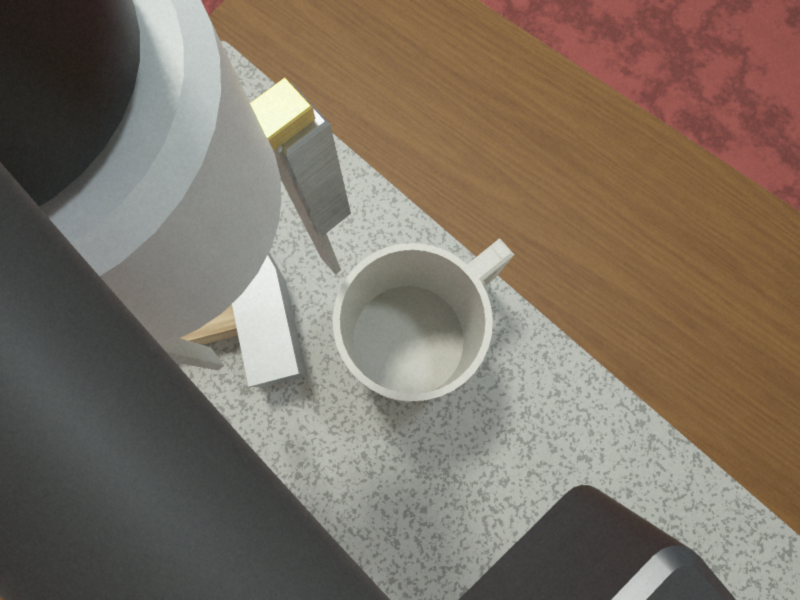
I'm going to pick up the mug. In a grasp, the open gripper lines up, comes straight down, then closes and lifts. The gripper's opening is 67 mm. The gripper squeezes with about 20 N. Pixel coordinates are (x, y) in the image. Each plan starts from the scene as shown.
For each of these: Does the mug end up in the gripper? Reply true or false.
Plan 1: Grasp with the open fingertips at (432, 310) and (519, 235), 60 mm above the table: true
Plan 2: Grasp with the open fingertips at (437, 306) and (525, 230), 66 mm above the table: true
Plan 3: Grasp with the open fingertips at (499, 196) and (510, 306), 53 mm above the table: false
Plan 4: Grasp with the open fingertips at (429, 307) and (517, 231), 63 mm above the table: true
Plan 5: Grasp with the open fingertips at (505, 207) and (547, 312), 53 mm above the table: false
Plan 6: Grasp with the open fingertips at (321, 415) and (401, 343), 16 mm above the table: true
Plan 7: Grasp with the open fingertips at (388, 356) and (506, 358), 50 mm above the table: true
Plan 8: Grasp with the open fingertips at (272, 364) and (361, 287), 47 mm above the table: false
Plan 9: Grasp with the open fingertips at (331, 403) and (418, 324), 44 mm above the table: true
